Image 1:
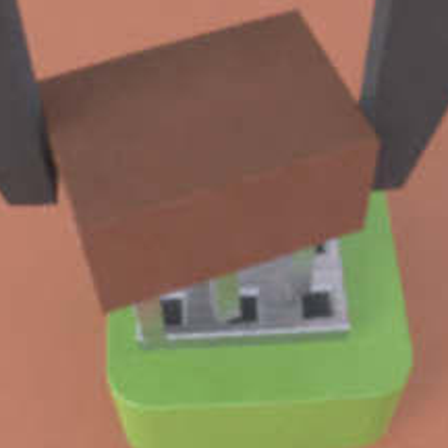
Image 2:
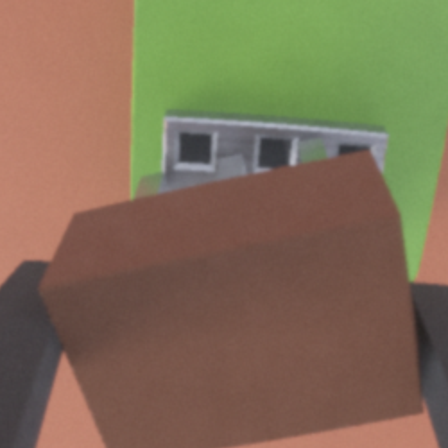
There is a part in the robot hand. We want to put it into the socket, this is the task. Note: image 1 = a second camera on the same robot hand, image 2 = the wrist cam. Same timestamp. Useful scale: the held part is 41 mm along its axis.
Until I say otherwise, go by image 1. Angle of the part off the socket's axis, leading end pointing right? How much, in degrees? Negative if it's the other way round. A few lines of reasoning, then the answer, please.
Leading end at (212, 279)
30 mm back along its center line: (203, 162)
If it were straight, that would be at (206, 164)
The difference has a component of 3.5 px left
At about 7.58 px/mm, that's 3.5 / 7.58 = 0.5 mm
Its back end leans asin(0.5 / 30) = 1° that way, so its leading end points right
Answer: 1

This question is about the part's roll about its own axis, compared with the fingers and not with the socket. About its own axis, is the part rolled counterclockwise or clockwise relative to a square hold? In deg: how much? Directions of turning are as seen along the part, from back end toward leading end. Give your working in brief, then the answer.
Across its leading end, its midline runs from (130, 306) to (292, 253)
Square in the fingers, that would run from (126, 284) to (298, 274)
So it's rolled about 17° counterclockwise
Answer: 17 degrees counterclockwise

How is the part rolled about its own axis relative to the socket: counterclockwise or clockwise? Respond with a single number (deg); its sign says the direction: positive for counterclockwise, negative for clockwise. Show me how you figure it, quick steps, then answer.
Across its leading end, its midline runs from (130, 306) to (292, 253)
Matched to the socket, that would run from (126, 283) to (298, 274)
So it's rolled about 17° counterclockwise
Answer: 17

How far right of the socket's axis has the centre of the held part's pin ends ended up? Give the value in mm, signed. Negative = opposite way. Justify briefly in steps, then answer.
Leading end at (212, 279), socket at (240, 273)
Gap along the axis ≈ 1.4 mm
Pushed straight in, it lands at (212, 283)
Its miss has a component of 27.3 px left
Scale that way ≈ 6.18 px/mm
Offset = 27.3 / 6.18 = 4.4 mm
Answer: -4.4

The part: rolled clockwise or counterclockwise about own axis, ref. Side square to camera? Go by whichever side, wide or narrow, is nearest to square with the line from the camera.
Counterclockwise

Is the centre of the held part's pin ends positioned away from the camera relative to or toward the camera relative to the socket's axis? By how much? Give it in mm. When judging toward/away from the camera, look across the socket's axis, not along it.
1.7 mm toward

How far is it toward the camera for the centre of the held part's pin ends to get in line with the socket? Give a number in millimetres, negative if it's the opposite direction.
-1.7

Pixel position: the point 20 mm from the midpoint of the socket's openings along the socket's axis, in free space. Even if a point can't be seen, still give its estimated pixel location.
(239, 202)

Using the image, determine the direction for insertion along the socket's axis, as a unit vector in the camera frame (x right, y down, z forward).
[0.01, 0.58, 0.81]

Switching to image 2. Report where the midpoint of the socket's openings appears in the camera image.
(271, 192)

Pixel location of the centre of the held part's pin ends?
(241, 203)

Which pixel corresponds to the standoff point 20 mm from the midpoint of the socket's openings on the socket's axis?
(279, 252)

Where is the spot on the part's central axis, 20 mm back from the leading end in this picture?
(241, 264)

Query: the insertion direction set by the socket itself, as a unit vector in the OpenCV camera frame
[0.02, -0.54, 0.84]

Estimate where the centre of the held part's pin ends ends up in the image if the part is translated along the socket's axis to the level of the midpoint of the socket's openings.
(241, 199)

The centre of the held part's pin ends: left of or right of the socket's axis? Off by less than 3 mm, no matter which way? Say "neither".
Left

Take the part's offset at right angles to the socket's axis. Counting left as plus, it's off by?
4.7 mm
